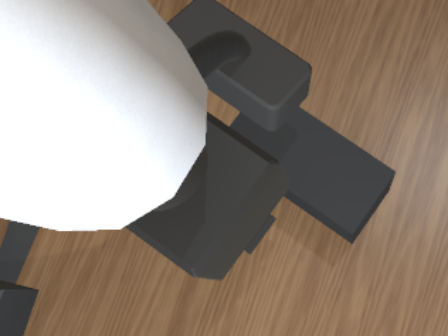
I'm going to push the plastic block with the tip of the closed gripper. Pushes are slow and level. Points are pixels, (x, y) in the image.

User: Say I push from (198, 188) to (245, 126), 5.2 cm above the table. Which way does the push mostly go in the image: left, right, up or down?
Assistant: up

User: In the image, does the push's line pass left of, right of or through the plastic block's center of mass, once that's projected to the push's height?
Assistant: Left of it

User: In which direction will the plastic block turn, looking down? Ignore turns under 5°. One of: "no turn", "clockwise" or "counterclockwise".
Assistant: clockwise
